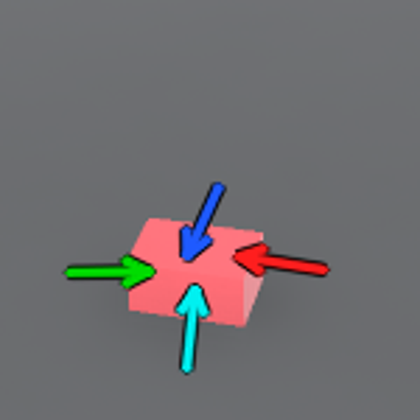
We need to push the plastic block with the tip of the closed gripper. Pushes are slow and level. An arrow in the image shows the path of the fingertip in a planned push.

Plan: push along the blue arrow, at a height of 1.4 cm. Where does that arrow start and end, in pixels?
From (218, 187) to (187, 255)

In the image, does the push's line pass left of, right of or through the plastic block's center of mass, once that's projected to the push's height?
Left of it

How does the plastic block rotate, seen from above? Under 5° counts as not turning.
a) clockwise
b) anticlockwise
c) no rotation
b
